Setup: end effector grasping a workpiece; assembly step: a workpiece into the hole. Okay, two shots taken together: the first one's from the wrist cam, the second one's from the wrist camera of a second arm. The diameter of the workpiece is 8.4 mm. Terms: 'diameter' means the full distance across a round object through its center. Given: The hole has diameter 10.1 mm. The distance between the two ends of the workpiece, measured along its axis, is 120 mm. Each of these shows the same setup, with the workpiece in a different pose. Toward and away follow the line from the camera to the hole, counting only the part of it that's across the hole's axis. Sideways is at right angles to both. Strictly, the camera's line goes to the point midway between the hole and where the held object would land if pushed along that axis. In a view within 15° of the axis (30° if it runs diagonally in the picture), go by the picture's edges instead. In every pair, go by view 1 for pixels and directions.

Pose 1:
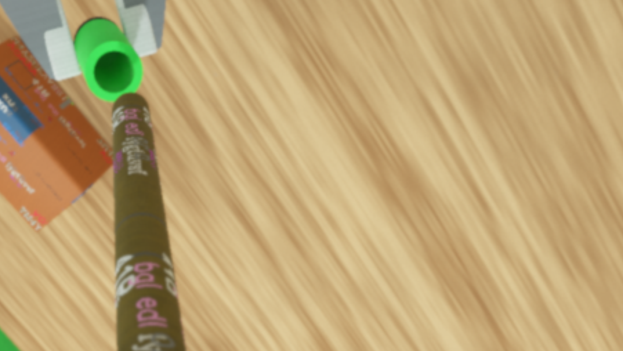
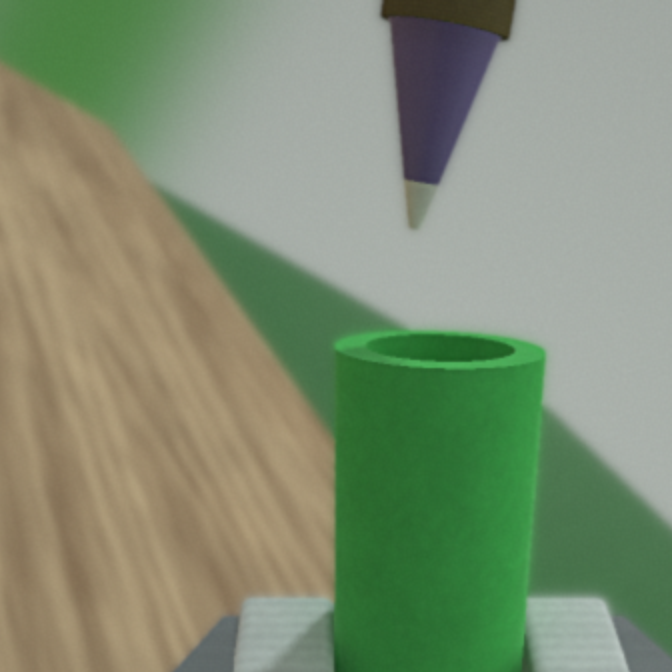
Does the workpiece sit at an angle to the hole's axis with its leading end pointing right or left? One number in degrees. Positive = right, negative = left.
+7.2
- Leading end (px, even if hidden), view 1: [129, 94]
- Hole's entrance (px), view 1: [114, 72]
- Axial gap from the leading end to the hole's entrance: 7 mm

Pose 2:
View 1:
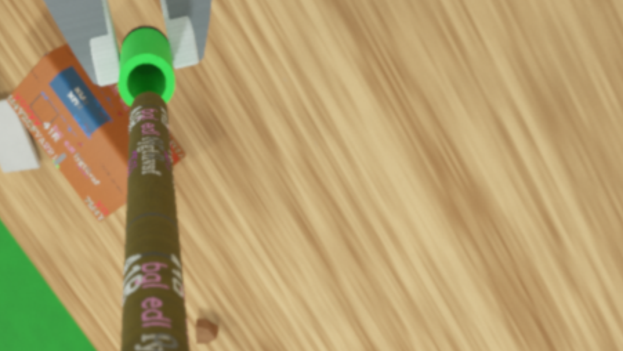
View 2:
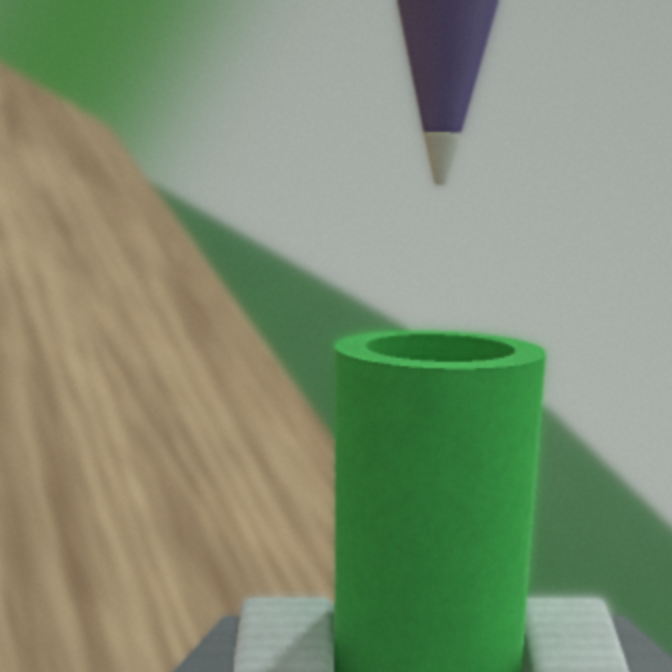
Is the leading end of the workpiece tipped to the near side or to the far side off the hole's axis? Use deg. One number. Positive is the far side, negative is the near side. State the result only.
-0.2
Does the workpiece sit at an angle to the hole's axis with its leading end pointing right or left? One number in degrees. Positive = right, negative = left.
+0.1
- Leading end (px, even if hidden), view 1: [148, 94]
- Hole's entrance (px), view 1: [146, 83]
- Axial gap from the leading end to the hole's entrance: 10 mm
